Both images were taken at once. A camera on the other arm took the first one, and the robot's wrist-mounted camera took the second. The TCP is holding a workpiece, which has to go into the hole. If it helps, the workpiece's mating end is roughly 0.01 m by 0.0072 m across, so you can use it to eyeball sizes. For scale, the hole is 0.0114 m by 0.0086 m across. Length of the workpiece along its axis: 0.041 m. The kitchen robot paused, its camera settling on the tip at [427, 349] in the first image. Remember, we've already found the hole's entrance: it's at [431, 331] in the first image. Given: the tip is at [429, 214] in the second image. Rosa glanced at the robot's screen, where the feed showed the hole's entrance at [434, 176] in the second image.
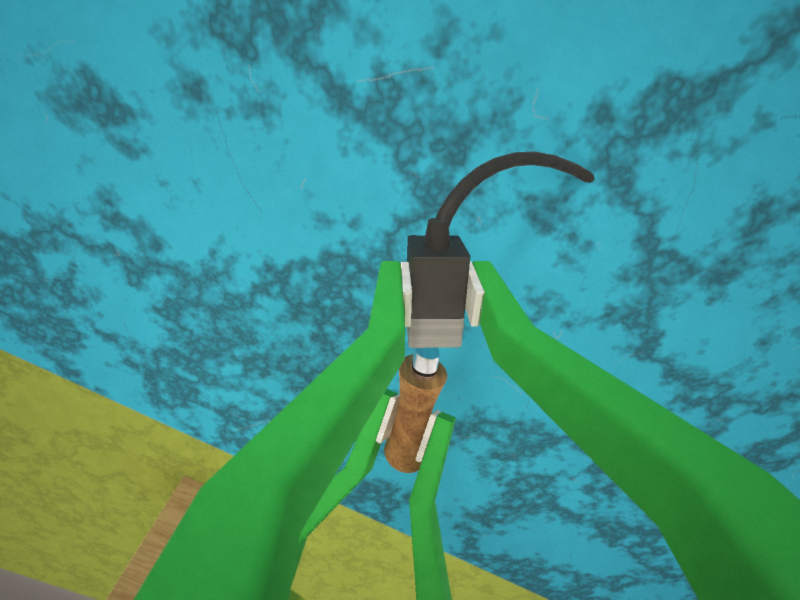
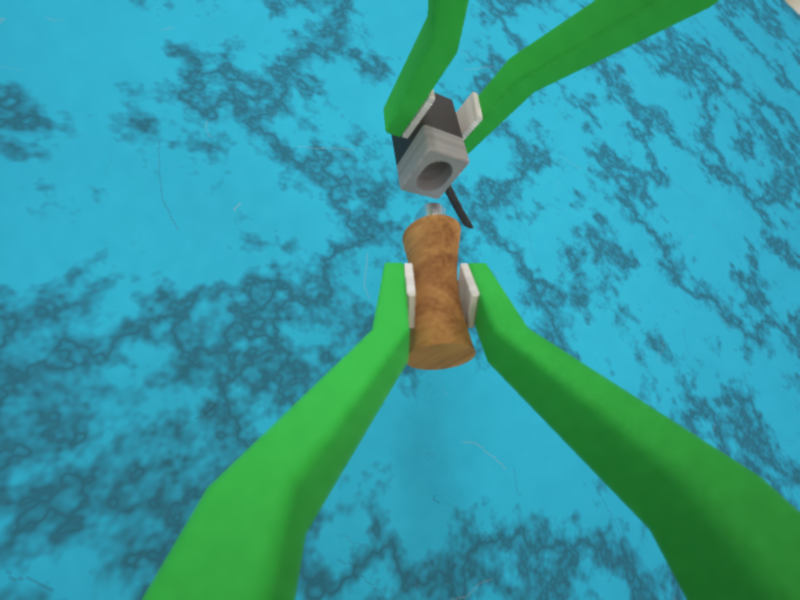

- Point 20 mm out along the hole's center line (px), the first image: [428, 389]
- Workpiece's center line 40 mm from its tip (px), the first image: [406, 448]
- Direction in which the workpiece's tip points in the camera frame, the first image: [0.15, -0.89, -0.43]
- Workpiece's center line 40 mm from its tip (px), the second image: [439, 352]
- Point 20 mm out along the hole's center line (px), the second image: [447, 237]
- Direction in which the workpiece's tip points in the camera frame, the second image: [-0.02, -0.88, 0.48]
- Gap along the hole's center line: 9 mm
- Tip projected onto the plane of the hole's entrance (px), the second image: [424, 188]
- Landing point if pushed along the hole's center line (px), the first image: [429, 322]
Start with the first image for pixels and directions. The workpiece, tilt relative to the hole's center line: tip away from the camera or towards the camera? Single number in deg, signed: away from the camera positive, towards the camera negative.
2
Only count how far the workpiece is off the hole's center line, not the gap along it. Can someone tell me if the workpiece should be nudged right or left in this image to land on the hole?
It should be nudged right.
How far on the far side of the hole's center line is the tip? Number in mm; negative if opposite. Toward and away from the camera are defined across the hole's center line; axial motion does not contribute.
5
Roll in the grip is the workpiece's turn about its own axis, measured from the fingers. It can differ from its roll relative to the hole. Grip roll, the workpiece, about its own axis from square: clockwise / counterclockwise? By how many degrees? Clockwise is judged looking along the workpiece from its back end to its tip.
Clockwise, 26°
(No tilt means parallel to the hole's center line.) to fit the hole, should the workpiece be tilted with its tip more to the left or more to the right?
left
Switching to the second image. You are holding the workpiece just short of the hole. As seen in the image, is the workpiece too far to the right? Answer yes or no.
No
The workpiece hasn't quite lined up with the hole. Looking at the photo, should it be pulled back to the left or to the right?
It should be pulled back to the right.
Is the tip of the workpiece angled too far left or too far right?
Too far right
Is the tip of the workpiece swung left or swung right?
It's swung right.
